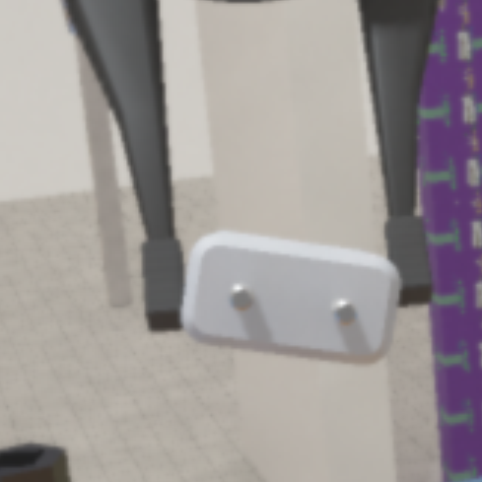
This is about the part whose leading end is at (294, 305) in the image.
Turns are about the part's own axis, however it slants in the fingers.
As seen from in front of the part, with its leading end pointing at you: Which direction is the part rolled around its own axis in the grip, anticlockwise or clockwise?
clockwise
